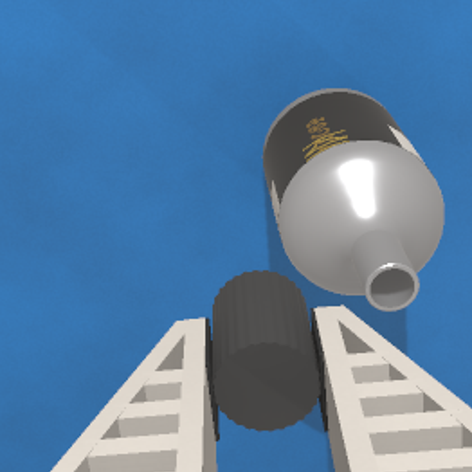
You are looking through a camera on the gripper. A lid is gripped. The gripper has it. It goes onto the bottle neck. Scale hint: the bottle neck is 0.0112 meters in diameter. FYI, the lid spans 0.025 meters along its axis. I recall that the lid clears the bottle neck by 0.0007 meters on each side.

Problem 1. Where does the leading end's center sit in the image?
(259, 311)
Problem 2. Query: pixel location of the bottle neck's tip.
(392, 288)
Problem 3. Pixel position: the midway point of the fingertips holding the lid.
(263, 350)
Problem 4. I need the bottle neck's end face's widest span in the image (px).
56 px
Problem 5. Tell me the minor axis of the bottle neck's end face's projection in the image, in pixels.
47 px
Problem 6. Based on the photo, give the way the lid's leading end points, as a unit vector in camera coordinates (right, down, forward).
[0.01, -0.42, 0.91]
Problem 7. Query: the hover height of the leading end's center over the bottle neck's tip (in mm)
11.1 mm
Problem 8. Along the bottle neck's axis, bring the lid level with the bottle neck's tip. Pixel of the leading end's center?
(254, 282)
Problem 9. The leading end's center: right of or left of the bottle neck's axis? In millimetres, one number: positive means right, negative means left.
-26.3
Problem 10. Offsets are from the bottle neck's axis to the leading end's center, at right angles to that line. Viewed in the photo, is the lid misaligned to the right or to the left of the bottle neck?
Left
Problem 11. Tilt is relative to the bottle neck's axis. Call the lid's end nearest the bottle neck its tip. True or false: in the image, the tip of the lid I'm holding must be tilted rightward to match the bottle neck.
False
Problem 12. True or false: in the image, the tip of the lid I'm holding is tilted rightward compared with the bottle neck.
True
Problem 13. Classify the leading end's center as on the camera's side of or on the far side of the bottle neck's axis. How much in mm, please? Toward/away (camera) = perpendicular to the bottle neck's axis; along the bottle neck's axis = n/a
Camera's side, 10.6 mm
